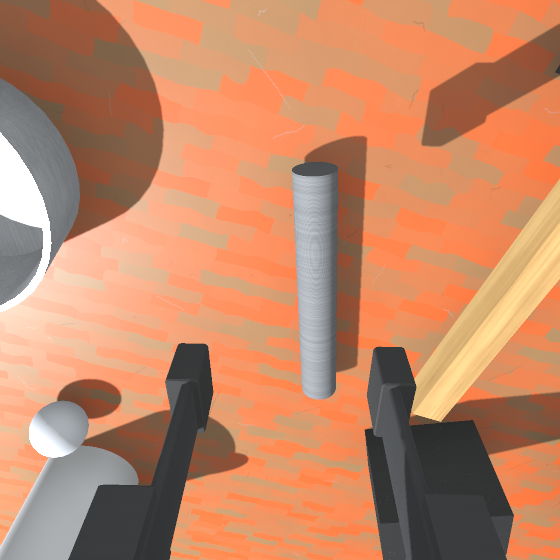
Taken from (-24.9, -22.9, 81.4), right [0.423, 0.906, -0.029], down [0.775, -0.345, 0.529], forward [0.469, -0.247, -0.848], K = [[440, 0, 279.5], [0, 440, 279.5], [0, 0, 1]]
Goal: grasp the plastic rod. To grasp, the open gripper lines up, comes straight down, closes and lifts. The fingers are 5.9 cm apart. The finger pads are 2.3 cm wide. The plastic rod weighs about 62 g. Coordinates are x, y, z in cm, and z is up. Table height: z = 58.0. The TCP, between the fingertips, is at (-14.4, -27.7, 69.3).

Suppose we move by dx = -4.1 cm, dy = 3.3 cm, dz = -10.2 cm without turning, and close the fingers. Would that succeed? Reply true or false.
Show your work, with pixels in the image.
Open fingertips: (260, 155) and (376, 156)
Their height above the table: 1.1 cm
Way in: clear.
The fingers overlap it by 1.2 cm from their tips.
Width at the pads: 2.3 cm
Once gripped, the pads press on it about 5° from head-on.
Weight: about 62 g
Center of mass: (317, 294), 7.7 cm horizontally from the middle of where it's gripped
The pads can hold that.
Answer: true

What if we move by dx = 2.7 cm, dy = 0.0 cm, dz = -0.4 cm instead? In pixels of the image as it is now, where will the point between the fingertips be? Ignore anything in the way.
(317, 408)

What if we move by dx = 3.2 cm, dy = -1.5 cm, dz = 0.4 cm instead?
(288, 442)
